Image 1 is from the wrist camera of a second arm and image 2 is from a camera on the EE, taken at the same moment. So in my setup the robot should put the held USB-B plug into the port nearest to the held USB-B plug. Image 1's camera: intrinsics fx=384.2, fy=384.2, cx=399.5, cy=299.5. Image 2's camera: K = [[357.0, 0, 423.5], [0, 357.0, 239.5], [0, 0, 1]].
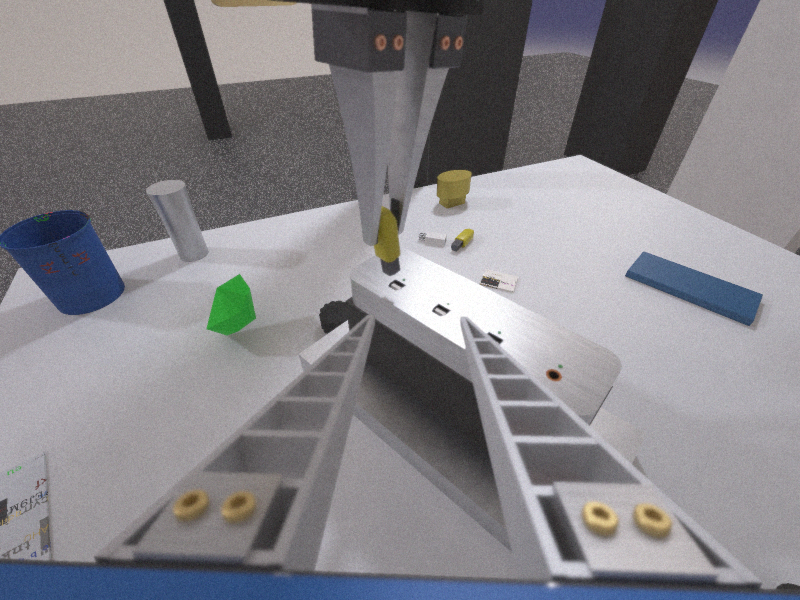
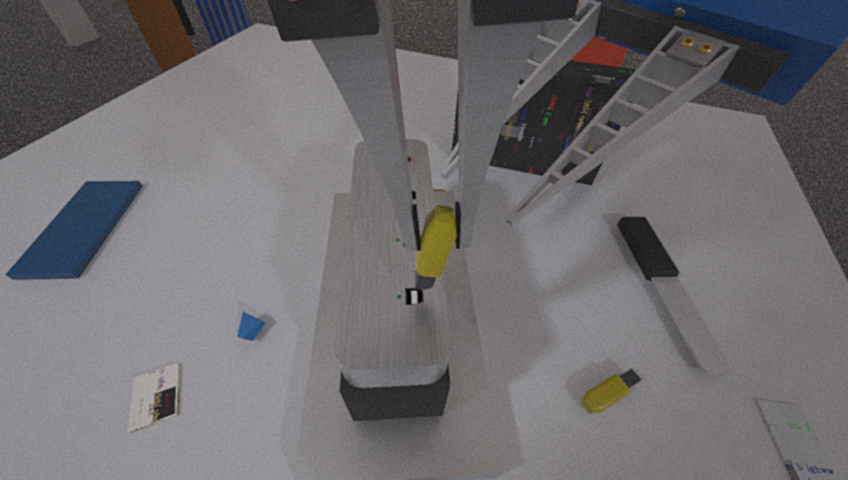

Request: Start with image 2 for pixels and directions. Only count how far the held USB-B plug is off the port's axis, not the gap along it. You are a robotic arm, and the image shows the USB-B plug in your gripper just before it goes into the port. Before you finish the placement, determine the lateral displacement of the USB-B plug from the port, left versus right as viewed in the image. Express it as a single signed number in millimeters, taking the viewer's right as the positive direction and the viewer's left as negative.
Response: +3.7 mm
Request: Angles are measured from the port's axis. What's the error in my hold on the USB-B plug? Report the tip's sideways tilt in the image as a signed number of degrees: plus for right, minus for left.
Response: -8°
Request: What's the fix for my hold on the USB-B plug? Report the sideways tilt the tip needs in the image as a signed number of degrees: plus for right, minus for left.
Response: 8°
